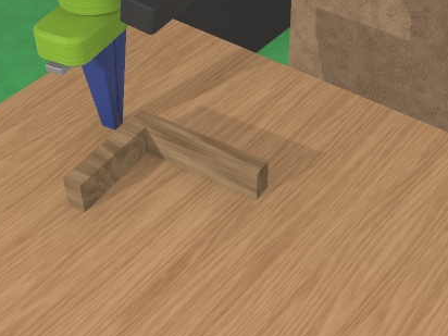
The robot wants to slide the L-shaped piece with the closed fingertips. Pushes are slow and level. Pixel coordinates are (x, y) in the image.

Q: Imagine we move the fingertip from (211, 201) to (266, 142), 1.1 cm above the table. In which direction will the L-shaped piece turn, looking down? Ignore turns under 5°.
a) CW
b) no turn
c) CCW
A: c
